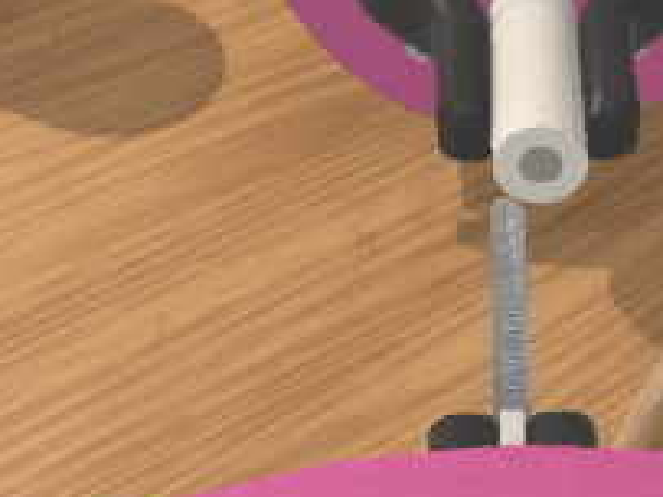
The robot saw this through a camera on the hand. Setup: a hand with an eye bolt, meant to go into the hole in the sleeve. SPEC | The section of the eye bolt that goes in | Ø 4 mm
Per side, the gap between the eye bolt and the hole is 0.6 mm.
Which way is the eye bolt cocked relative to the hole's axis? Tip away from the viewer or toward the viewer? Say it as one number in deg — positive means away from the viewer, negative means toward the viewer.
0
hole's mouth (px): [540, 166]
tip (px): [506, 211]
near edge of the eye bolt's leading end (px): [505, 198]
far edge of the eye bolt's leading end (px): [507, 224]
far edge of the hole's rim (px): [540, 184]
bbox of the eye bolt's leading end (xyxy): [489, 198, 523, 224]
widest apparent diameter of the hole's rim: 44 px
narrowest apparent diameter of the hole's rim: 36 px
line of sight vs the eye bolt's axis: 41°
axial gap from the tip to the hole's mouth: 7.8 mm
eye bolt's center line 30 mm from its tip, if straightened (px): [512, 422]
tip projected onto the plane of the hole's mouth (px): [505, 165]
